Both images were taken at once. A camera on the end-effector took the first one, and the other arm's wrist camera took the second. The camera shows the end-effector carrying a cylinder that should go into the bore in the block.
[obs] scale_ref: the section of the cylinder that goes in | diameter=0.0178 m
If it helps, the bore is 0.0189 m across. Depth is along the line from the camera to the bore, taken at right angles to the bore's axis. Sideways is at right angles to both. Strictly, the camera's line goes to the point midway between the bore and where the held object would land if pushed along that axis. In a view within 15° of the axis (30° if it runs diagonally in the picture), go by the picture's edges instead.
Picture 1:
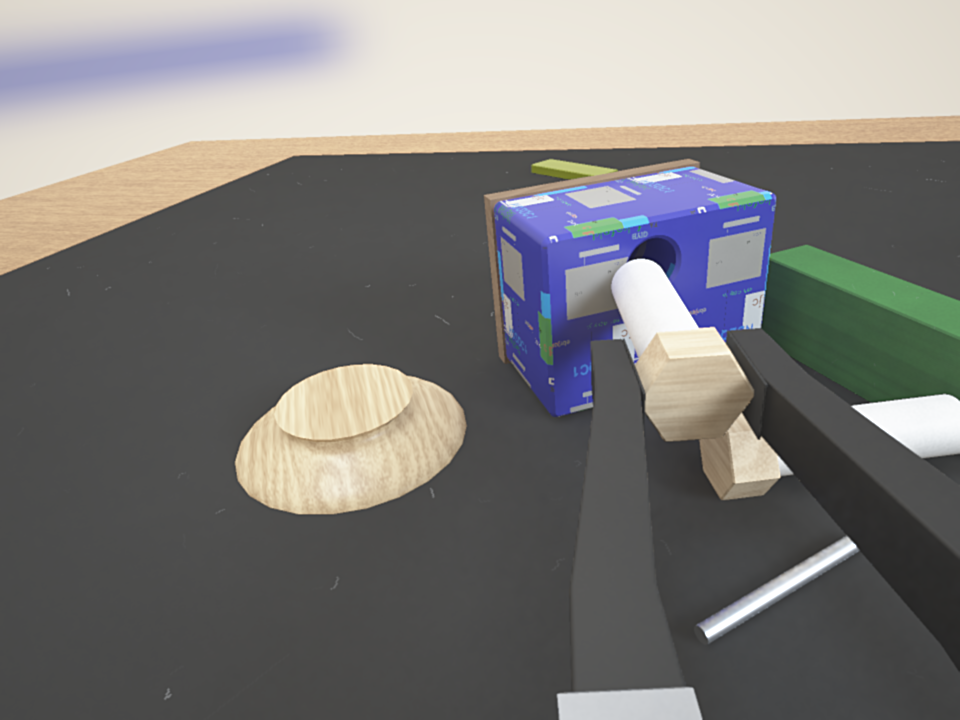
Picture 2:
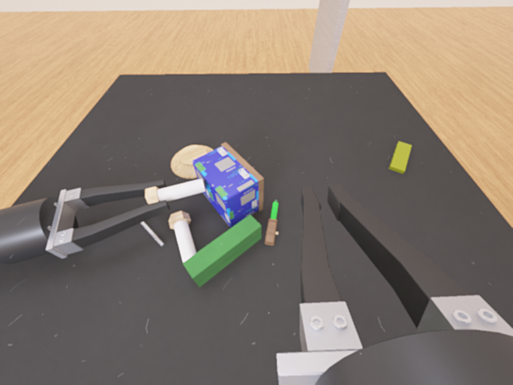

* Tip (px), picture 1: (638, 284)
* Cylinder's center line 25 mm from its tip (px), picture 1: (654, 316)
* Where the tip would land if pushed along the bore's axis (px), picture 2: (205, 184)

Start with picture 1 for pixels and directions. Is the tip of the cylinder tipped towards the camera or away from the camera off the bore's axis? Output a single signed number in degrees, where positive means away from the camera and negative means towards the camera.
14

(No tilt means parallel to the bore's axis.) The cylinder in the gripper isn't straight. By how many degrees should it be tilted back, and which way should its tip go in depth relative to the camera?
14°, tip toward the camera
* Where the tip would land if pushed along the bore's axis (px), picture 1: (634, 281)
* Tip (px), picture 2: (203, 185)
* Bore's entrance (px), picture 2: (207, 185)
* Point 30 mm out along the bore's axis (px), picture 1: (705, 297)
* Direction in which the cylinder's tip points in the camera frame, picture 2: [0.94, -0.26, 0.20]

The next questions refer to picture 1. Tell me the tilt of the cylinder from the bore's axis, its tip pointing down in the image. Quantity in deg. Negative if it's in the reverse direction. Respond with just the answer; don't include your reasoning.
-11

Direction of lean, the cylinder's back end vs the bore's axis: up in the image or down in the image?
Down
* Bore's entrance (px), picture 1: (653, 266)
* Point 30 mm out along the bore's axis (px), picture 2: (187, 196)
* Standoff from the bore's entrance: 2.9 mm
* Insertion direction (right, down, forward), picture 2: [0.79, -0.48, 0.37]

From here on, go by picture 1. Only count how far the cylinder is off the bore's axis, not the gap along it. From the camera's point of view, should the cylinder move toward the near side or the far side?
Toward the far side.

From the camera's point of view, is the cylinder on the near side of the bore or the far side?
The near side.
